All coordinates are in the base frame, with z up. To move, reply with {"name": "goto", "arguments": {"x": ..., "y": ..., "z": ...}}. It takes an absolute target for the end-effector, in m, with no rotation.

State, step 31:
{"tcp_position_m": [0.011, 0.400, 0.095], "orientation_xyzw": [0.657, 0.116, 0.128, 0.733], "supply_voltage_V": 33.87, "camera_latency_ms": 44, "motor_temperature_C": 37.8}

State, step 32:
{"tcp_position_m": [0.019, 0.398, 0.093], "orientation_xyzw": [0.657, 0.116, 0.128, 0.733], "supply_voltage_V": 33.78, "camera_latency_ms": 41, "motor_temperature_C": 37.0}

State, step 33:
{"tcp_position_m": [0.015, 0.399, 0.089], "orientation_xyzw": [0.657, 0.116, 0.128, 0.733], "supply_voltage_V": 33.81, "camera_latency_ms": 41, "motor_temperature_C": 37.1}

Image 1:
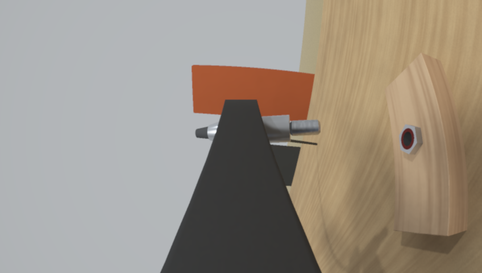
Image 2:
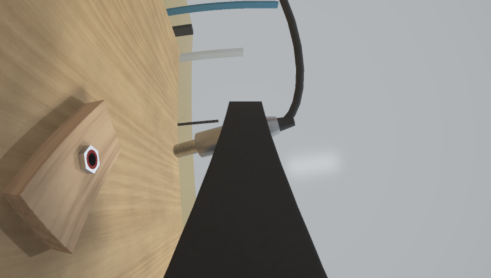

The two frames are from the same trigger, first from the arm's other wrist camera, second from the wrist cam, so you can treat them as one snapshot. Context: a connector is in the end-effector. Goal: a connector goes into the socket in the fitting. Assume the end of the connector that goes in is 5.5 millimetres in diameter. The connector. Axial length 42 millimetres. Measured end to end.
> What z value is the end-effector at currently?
0.089
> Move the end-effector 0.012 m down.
{"name": "goto", "arguments": {"x": 0.015, "y": 0.399, "z": 0.077}}
